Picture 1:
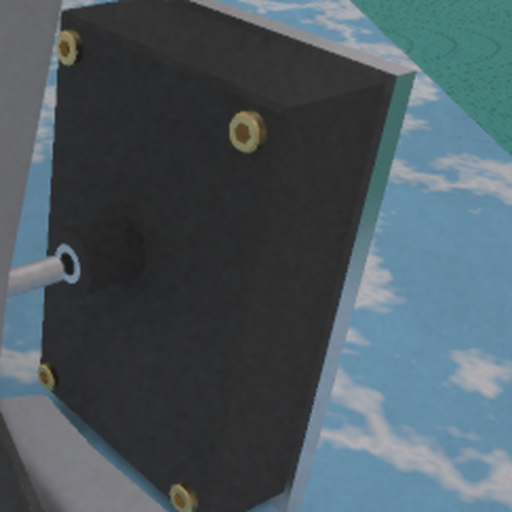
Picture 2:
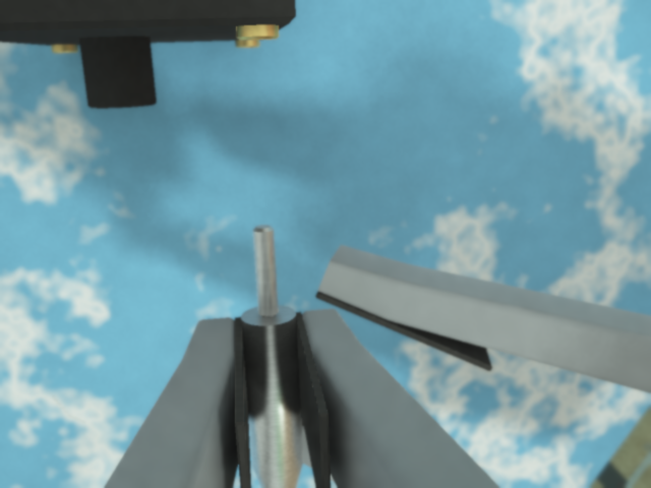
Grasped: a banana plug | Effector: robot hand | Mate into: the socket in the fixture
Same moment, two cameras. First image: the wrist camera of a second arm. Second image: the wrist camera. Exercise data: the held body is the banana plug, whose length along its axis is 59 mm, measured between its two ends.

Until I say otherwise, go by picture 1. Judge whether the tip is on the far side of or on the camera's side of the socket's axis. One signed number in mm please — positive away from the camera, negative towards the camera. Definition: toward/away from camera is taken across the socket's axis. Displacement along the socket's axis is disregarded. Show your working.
Picture 1: tip at (59, 267), socket at (67, 263)
Picture 2: tip at (263, 226), socket at (123, 105)
Let g be the gap along the axis, d the offset away from picture 1's camera, and s the offset downward in picture 1
s ≈ 0.1 mm
In picture 1 it looks 1.4 mm out along the axis: 0.85 g + 0.53 d = 1.4
In picture 2 it looks 22.7 mm across the axis (right is positive): -0.7 d + 0.72 s = 22.7
Solving: g = 21.8 mm, d = -32.3 mm
Answer: -32.3
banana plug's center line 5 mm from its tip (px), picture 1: (31, 276)
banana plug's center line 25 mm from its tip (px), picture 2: (270, 347)
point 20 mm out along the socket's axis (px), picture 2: (134, 202)
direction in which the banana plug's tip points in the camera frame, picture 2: [-0.03, -0.96, -0.28]
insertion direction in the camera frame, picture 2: [-0.03, -0.96, -0.28]
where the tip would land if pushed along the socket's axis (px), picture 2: (255, 107)
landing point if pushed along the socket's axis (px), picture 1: (173, 231)

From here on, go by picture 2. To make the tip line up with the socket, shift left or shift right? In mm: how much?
24.6 mm left

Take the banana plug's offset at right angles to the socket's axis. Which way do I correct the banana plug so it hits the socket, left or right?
left
